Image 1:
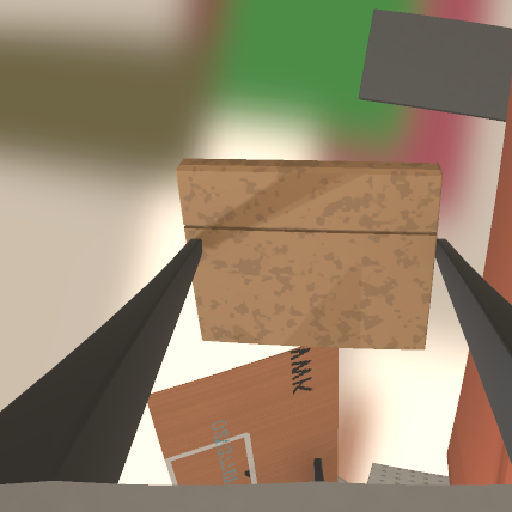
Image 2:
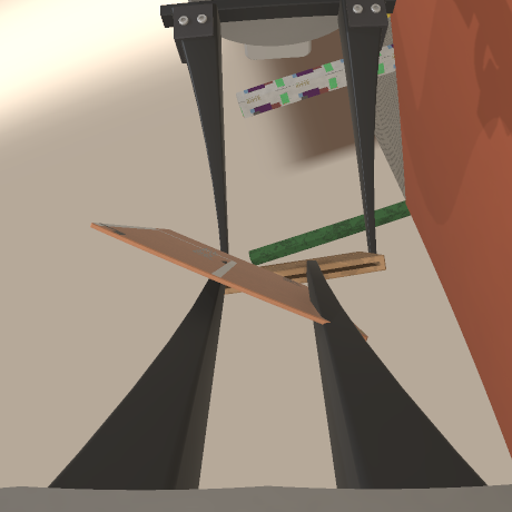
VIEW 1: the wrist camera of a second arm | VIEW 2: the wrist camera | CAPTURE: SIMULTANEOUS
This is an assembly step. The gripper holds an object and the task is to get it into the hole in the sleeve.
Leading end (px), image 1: (245, 365)
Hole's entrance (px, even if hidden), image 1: (312, 341)
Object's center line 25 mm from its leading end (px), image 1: (253, 426)
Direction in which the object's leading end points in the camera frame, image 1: [-0.02, -0.88, -0.47]
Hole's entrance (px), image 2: (299, 275)
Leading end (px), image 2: (245, 262)
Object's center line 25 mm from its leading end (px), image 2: (241, 266)
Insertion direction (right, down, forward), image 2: [0.00, 0.04, 1.00]
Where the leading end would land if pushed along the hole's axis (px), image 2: (245, 262)
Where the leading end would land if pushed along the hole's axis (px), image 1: (243, 356)
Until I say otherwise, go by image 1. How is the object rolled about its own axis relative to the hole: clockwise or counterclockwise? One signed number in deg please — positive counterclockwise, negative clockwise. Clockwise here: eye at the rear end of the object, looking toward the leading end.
-31
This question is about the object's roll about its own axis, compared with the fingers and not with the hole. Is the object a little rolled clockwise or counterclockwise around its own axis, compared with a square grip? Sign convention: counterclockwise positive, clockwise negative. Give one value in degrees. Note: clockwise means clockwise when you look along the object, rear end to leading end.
-23
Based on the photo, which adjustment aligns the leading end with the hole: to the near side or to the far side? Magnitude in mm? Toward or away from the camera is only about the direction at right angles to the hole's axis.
4.0 mm to the far side
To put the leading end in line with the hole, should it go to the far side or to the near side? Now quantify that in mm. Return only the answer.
4.0 mm to the far side
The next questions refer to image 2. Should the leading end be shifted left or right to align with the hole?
Right
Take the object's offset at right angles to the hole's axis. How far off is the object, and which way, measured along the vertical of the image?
4.6 mm toward the top
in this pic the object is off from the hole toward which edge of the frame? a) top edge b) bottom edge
a
